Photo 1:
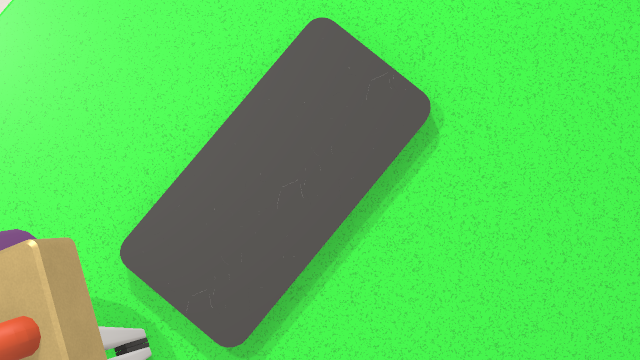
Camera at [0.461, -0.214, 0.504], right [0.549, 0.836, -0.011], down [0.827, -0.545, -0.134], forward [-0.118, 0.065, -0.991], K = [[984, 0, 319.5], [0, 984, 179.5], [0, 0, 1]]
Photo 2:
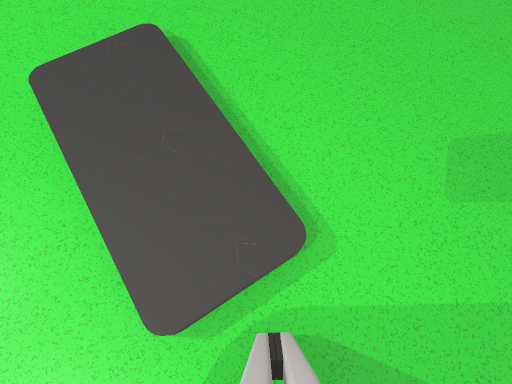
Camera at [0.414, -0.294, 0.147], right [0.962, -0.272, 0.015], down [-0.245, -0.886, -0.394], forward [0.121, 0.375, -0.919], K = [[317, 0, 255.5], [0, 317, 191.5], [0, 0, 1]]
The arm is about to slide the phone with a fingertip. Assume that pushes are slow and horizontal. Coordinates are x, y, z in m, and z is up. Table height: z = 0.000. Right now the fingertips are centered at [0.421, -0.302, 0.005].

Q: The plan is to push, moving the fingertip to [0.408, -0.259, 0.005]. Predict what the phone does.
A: It slides along with almost no turn.

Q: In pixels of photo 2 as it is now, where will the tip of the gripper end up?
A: [217, 250]
